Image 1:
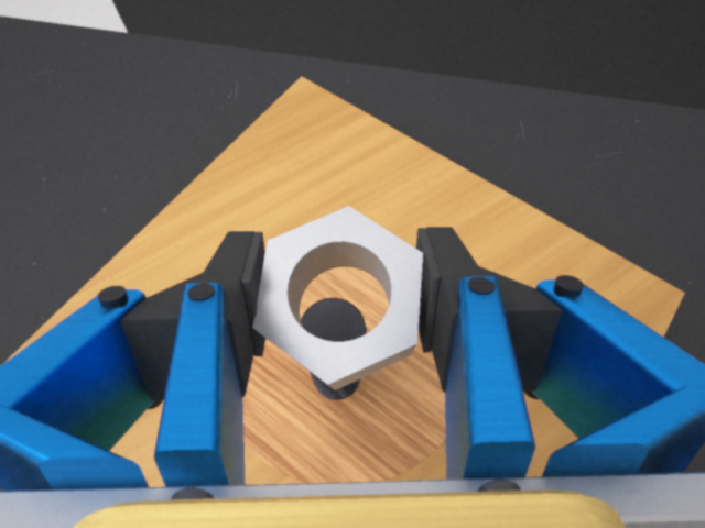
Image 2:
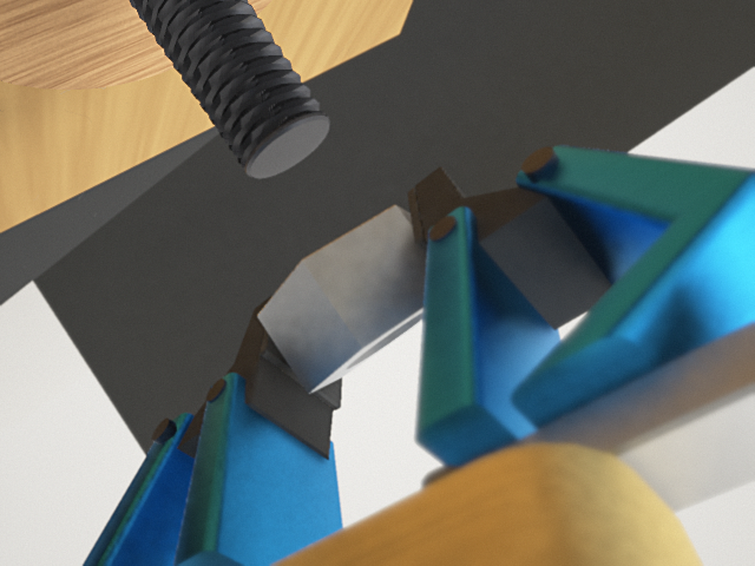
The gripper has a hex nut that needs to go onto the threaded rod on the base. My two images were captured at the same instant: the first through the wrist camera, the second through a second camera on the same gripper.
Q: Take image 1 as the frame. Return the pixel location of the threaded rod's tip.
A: [332, 328]
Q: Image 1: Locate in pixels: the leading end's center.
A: [344, 309]
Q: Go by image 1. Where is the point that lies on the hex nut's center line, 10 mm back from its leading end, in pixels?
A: [341, 298]
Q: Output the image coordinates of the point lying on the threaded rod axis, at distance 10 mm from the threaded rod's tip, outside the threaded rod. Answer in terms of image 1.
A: [331, 317]
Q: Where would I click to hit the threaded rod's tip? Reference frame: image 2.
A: [290, 150]
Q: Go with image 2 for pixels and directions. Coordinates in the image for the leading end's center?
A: [341, 263]
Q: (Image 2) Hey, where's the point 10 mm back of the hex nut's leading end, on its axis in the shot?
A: [371, 306]
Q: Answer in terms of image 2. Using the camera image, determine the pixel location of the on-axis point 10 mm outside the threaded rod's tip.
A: [319, 192]
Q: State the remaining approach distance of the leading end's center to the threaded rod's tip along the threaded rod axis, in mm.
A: 24 mm
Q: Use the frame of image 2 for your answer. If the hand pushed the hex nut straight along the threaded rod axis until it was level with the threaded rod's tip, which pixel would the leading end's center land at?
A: [271, 160]
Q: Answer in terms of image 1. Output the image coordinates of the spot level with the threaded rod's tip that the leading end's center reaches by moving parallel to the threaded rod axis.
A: [344, 338]
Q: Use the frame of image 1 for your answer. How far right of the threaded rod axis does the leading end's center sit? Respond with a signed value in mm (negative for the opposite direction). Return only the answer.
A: 3
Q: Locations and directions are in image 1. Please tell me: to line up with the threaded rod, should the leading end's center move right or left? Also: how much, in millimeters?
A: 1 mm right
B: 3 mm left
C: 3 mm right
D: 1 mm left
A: B
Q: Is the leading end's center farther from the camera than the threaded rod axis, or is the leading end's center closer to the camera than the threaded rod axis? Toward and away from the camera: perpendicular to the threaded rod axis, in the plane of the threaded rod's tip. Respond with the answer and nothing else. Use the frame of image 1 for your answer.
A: closer
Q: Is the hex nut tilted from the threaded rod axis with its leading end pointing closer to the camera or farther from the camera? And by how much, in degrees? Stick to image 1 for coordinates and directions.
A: 6° farther
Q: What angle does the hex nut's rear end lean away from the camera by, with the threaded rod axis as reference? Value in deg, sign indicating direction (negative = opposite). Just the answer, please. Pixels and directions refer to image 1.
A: -6
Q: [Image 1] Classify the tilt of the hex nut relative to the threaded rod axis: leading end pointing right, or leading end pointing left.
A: right
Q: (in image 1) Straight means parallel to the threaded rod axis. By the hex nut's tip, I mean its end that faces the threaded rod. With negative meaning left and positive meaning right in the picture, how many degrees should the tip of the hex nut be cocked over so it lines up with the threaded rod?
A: -4°
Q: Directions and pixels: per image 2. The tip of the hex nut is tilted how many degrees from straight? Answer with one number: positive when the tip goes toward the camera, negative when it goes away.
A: -7°
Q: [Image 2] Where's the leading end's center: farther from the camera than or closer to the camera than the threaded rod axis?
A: closer
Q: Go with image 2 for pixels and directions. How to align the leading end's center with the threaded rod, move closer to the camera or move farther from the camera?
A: farther
